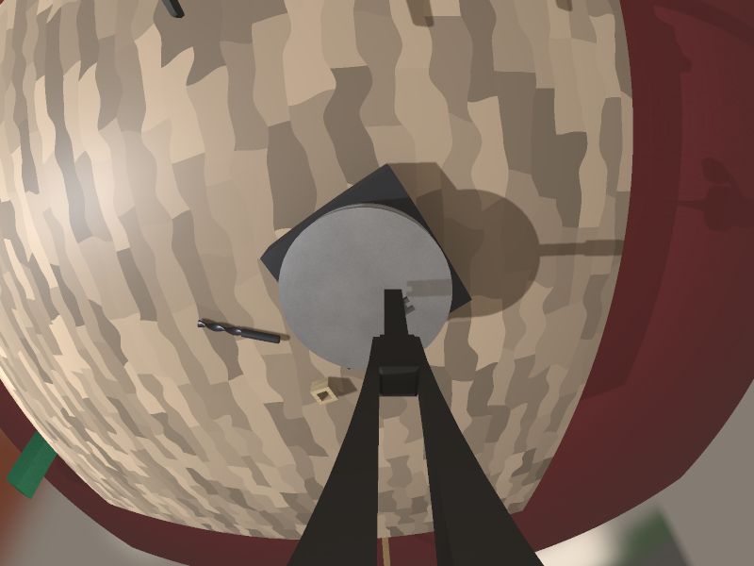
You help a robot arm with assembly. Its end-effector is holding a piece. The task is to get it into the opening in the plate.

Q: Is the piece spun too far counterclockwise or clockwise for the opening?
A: Clockwise

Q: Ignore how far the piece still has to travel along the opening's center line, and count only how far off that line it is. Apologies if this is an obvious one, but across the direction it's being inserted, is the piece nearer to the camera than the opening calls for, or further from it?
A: nearer

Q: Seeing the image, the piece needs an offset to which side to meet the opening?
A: The right

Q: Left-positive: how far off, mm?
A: 5.0 mm
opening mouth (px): (403, 307)
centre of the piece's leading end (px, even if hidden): (392, 296)
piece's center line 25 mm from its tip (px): (394, 320)
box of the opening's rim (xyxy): [392, 297, 415, 317]
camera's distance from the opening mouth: 16.8 cm
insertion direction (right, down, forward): [0.01, -0.34, 0.94]
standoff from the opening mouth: 8.8 mm
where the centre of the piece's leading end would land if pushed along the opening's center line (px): (392, 290)
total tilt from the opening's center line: 0°
